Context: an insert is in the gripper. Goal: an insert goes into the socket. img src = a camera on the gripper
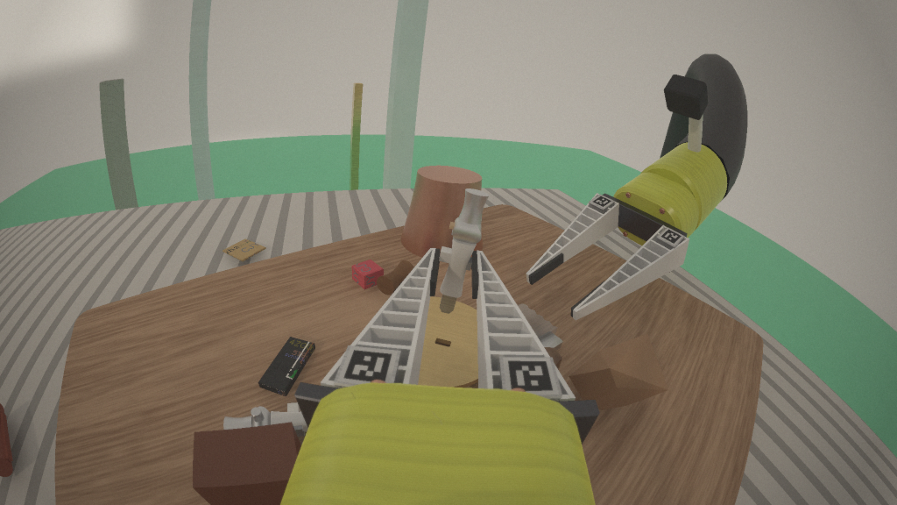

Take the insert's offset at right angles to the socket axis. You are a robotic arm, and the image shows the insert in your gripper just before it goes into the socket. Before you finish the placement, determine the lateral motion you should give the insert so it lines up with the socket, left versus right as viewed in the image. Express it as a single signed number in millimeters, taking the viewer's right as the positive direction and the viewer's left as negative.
+1.1 mm
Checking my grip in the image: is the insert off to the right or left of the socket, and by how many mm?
Left, 1.1 mm
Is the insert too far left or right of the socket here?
left
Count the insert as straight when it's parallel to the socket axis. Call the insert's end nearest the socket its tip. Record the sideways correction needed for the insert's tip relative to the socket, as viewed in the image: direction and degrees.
Right, 6°
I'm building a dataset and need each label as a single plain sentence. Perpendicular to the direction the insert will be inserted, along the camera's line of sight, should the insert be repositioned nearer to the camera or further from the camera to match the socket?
It should be repositioned nearer to the camera.
